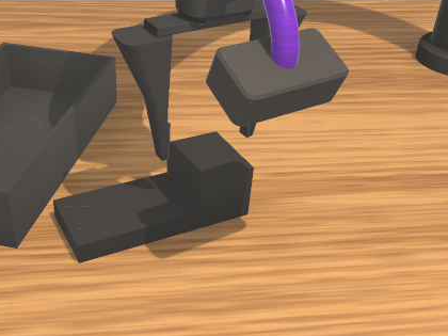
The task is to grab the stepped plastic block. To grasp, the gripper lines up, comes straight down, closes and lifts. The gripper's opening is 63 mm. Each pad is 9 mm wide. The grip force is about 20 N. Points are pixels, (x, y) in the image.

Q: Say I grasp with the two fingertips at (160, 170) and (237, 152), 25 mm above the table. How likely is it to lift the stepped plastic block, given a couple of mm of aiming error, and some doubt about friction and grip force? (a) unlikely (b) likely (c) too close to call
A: b
